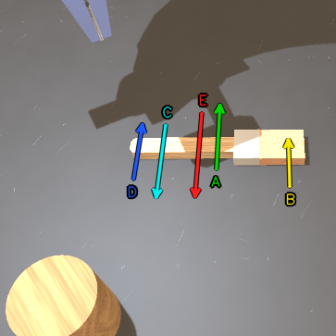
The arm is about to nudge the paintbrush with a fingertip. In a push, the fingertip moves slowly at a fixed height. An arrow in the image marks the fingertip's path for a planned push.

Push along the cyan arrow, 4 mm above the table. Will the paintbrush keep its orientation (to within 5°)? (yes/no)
no

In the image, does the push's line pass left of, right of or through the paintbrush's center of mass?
Left of it

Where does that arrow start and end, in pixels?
From (165, 125) to (156, 197)
